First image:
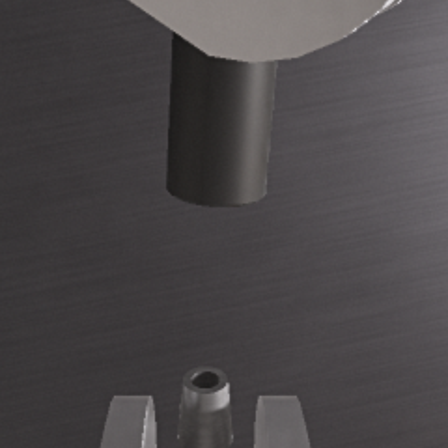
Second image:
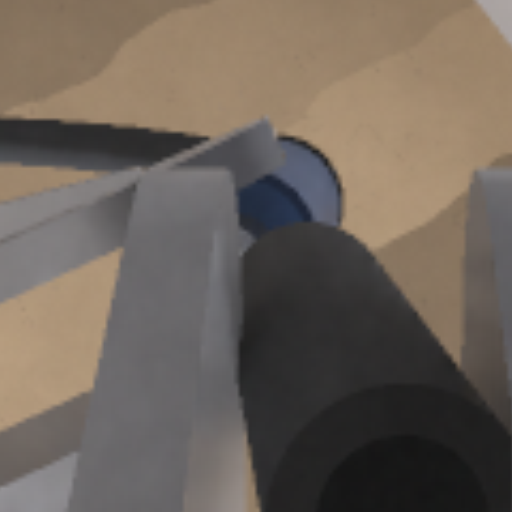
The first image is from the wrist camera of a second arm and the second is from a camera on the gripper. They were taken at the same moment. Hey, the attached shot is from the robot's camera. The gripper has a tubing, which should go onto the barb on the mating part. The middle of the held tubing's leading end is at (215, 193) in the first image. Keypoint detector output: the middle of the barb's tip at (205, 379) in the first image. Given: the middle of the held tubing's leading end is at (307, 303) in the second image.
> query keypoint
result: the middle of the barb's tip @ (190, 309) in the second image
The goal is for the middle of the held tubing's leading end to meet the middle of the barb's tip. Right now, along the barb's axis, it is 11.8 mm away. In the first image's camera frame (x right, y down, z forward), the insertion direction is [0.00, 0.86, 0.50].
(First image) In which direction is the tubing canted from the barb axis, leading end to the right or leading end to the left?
Left
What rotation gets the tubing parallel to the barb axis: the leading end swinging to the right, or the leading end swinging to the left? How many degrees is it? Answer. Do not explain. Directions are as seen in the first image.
3 deg right
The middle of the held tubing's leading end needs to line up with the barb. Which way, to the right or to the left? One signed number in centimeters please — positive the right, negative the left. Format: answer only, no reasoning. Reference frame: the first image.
-0.07
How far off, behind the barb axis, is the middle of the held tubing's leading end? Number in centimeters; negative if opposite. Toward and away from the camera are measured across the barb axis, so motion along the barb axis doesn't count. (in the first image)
0.73
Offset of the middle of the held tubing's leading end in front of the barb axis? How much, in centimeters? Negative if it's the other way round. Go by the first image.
-0.73
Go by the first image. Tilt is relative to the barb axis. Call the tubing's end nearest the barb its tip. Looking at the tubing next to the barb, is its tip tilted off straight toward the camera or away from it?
Its tip is tilted off toward the camera.
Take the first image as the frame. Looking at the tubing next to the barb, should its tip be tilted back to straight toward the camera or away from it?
Its tip should be tilted back away from the camera.
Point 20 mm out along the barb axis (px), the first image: (205, 120)
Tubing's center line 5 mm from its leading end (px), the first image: (219, 126)
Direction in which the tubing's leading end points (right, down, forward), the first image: [-0.06, 0.92, 0.38]
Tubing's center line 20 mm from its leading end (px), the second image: (347, 396)
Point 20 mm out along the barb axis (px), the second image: (124, 391)
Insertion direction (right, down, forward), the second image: [0.08, 0.03, 1.00]
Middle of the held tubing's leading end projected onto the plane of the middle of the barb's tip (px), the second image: (324, 265)
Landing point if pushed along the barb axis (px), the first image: (214, 325)
